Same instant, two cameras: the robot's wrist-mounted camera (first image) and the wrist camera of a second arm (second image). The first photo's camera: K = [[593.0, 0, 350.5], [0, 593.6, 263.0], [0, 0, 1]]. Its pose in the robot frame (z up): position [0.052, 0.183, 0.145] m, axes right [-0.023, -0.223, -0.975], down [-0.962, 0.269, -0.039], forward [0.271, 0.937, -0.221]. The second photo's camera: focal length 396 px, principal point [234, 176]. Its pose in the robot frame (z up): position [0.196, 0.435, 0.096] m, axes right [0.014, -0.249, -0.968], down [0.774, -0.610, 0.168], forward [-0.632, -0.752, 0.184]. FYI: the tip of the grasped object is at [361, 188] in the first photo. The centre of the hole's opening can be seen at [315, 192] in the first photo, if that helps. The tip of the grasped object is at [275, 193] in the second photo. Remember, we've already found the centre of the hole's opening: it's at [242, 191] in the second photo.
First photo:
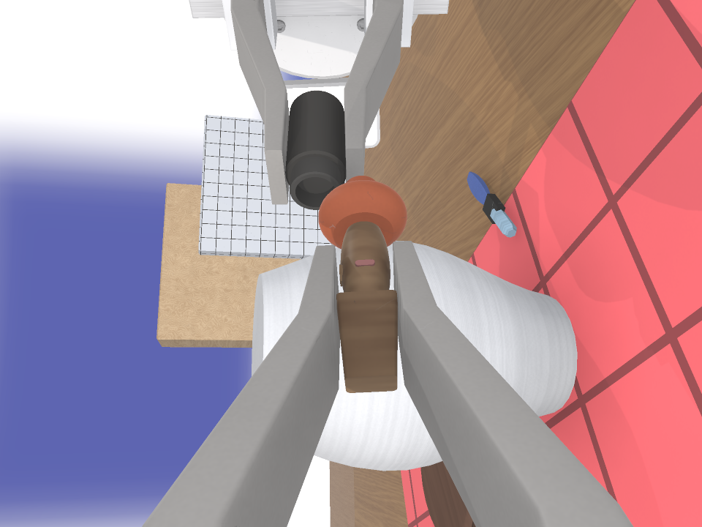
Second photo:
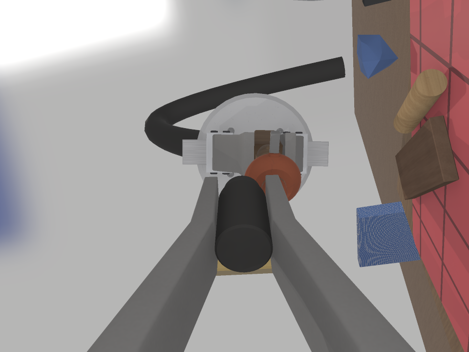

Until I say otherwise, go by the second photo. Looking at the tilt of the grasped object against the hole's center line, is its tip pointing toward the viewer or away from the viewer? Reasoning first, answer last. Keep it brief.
Tip at [275, 193]
50 mm back along its center line: [265, 141]
If it were straight, that would be at [265, 144]
The difference has a component of 3.0 px toward the viewer
At about 1.98 px/mm, that's 3.0 / 1.98 = 1.5 mm
Its back end leans asin(1.5 / 50) = 2° that way, so its tip points away from the viewer
Final answer: Away

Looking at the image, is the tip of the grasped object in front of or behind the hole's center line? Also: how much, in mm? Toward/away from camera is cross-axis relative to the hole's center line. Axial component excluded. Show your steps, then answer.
Tip at [275, 193], hole at [242, 191]
Gap along the axis ≈ 0.3 mm
Pushed straight in, it lands at [275, 194]
Its miss has a component of 6.0 px away from the viewer
Scale that way ≈ 2.47 px/mm
Offset = 6.0 / 2.47 = 2.4 mm
Final answer: Behind, 2.4 mm
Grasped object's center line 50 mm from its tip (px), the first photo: [369, 358]
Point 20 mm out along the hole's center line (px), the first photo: [314, 249]
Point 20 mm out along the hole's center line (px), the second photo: [241, 168]
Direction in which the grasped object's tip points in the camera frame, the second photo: [0.00, 0.46, -0.89]
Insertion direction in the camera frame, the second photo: [0.00, 0.43, -0.90]
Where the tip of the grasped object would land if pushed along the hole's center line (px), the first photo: [361, 187]
